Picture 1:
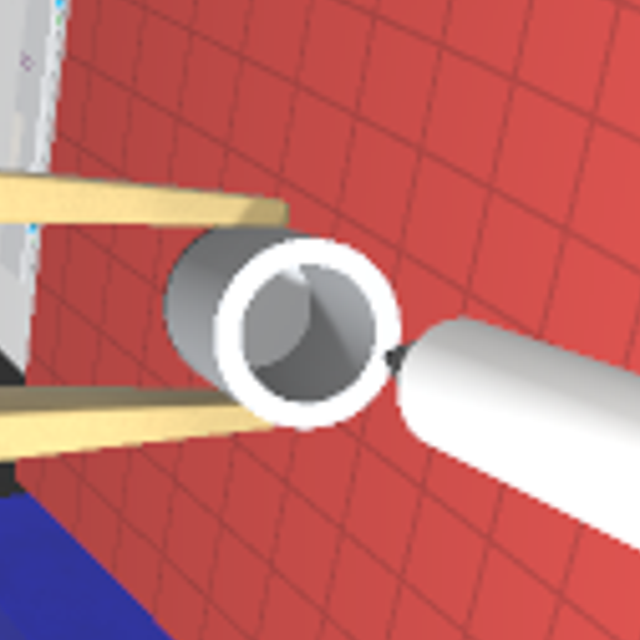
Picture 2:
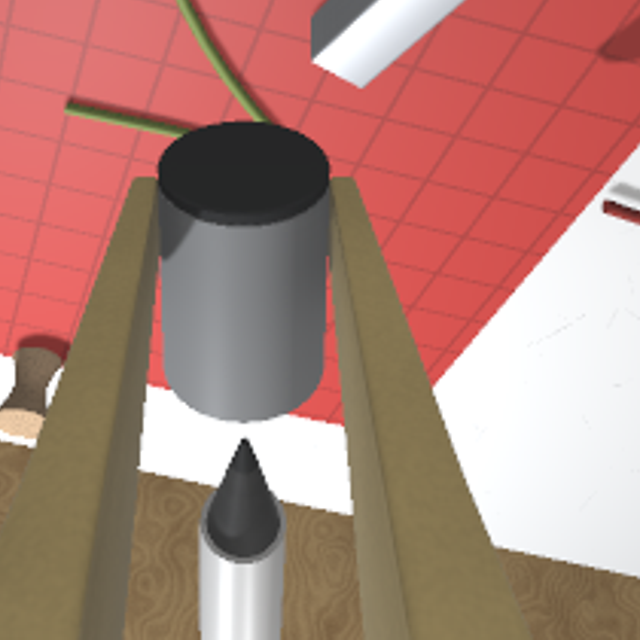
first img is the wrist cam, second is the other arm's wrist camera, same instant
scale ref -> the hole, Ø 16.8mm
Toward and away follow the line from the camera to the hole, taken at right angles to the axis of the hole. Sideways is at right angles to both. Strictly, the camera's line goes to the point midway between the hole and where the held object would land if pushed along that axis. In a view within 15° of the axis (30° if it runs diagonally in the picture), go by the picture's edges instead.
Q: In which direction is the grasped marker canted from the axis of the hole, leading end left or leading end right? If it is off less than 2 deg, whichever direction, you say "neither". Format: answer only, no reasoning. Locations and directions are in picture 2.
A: neither
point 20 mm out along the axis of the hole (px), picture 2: [243, 469]
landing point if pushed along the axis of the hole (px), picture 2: [245, 339]
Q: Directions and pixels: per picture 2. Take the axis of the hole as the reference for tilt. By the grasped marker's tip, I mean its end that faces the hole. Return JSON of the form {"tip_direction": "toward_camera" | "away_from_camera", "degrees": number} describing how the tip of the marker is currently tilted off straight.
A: {"tip_direction": "toward_camera", "degrees": 6}
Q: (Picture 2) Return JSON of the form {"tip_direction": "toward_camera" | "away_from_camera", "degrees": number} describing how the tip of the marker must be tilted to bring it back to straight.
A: {"tip_direction": "away_from_camera", "degrees": 6}
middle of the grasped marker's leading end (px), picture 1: [389, 356]
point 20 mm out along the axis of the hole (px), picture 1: [358, 358]
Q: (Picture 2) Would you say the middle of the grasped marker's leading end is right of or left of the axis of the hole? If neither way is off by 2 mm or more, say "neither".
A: neither
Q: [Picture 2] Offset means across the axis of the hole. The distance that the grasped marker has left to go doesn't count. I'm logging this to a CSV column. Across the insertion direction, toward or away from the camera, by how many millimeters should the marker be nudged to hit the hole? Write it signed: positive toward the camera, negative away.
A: 3.9
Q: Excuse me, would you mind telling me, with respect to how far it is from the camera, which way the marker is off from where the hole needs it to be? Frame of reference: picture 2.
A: Too far from the camera
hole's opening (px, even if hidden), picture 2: [243, 358]
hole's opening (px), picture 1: [308, 334]
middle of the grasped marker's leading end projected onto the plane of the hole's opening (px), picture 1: [340, 333]
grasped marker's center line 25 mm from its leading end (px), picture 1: [492, 398]
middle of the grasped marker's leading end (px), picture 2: [244, 441]
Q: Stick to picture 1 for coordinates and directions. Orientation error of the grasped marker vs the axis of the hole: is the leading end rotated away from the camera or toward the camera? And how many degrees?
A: 6 deg toward
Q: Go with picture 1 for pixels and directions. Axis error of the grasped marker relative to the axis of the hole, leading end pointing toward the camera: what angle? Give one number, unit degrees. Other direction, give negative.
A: 6
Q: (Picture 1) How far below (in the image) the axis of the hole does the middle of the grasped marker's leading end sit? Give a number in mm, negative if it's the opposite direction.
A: -1.7
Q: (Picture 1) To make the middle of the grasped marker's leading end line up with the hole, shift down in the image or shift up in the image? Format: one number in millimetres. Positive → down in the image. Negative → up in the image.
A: 1.7
